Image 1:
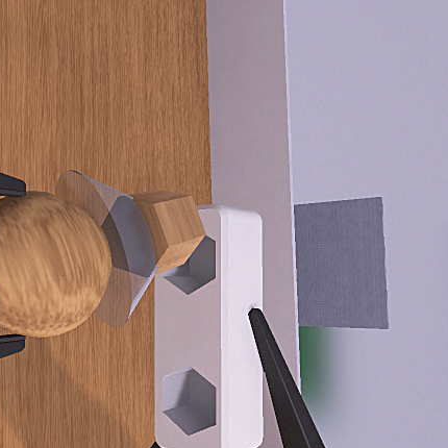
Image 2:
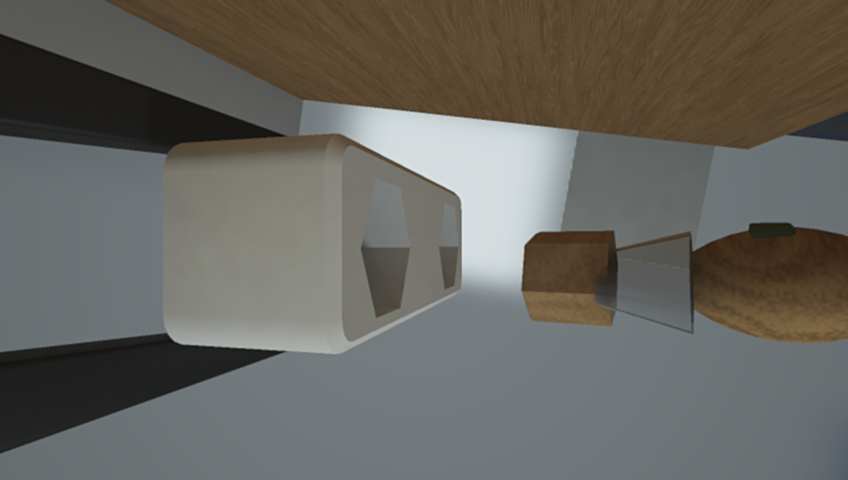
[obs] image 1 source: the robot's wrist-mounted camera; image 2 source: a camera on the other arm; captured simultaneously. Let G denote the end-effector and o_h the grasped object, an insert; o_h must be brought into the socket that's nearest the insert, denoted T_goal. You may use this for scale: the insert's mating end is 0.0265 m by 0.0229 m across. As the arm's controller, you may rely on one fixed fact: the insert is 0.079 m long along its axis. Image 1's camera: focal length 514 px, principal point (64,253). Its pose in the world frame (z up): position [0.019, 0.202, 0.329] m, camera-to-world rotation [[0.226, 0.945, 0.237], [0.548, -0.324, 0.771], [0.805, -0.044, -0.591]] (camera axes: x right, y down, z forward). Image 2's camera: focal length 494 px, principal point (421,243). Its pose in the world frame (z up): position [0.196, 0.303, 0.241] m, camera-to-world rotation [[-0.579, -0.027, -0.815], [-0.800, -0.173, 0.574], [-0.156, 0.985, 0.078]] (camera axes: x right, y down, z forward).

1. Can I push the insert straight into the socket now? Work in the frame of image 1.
No. Tilt the insert's tail end 12 degrees up in the image, pivoting on its tip. Turn it 15 degrees clockwise, as seen from its tail end. Move the insert 11.7 mm down in the image and 7.5 mm away from the camera. Then push it straight in.
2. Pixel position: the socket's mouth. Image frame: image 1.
(188,259)
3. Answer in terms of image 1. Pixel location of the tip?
(172,225)
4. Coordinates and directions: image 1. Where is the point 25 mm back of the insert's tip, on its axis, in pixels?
(126,238)
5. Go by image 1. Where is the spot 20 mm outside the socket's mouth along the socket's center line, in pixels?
(156,259)
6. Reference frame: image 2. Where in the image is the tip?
(532,275)
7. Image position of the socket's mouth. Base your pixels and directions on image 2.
(449,246)
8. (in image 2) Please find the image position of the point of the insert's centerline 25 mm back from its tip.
(625,277)
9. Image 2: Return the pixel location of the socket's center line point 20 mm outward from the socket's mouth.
(521,246)
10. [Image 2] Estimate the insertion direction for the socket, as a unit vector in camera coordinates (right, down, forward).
[-0.97, 0.00, 0.26]
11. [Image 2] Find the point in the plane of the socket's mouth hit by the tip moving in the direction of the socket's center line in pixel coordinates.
(457,274)
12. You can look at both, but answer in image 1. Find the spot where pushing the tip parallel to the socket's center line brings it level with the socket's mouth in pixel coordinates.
(207,229)
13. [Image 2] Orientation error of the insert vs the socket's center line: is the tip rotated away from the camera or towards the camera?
away
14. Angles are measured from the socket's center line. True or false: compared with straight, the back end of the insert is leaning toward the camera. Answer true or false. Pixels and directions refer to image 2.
true
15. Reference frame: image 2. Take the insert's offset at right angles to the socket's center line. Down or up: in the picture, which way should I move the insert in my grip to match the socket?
up
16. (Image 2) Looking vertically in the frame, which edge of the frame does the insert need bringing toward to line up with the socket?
The top edge
